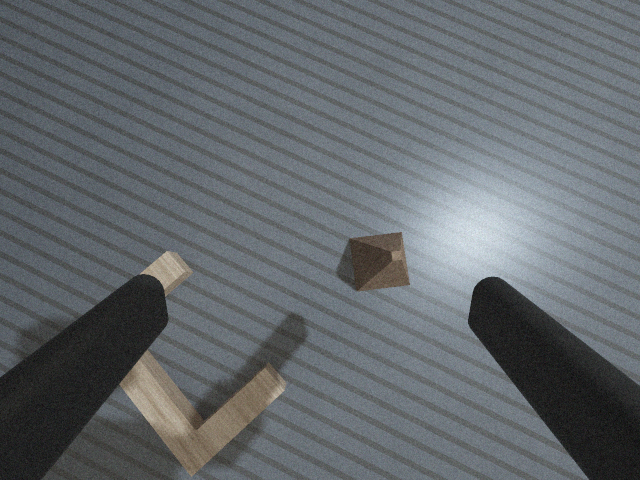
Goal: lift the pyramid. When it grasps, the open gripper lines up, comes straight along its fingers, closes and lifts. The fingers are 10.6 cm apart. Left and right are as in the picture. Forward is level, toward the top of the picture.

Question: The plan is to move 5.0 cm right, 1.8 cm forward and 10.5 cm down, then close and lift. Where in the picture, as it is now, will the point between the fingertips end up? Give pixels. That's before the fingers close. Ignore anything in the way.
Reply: (392, 265)

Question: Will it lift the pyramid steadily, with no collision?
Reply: Yes
